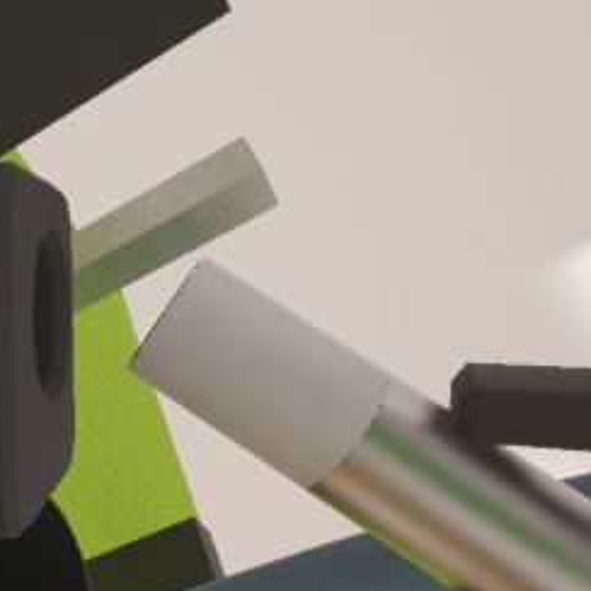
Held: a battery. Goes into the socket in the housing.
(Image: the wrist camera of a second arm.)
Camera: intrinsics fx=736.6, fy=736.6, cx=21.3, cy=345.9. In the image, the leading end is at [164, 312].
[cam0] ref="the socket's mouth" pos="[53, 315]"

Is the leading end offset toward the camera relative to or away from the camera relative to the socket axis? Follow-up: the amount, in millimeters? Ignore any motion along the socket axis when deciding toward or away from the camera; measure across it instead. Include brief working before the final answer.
Leading end at [164, 312], socket at [53, 315]
Gap along the axis ≈ 15.1 mm
Pushed straight in, it lands at [67, 313]
Its miss has a component of 13.6 px away from the camera
Scale that way ≈ 1.29 px/mm
Offset = 13.6 / 1.29 = 10.5 mm
Answer: Away, 10.5 mm

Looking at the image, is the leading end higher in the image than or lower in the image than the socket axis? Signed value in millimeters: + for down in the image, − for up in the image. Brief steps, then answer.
Leading end at [164, 312], socket at [53, 315]
Gap along the axis ≈ 15.1 mm
Pushed straight in, it lands at [67, 313]
Its miss has a component of 2.3 px up in the image
Scale that way ≈ 6.62 px/mm
Offset = 2.3 / 6.62 = 0.3 mm
Answer: -0.3

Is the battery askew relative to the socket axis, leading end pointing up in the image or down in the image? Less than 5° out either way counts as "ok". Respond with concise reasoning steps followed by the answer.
Leading end at [164, 312]
50 mm back along its center line: [459, 506]
If it were straight, that would be at [537, 308]
The difference has a component of 200.3 px down in the image
At about 7.13 px/mm, that's 200.3 / 7.13 = 28.1 mm
Its rear end leans asin(28.1 / 50) = 34° that way, so its leading end points up in the image
Answer: Up

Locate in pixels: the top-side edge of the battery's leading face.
[203, 254]

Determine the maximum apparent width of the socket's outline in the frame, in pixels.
151 px

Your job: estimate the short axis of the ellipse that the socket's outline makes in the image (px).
31 px

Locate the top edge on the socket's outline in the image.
[52, 240]

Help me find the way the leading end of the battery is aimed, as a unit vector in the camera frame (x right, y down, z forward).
[-0.81, -0.56, 0.15]
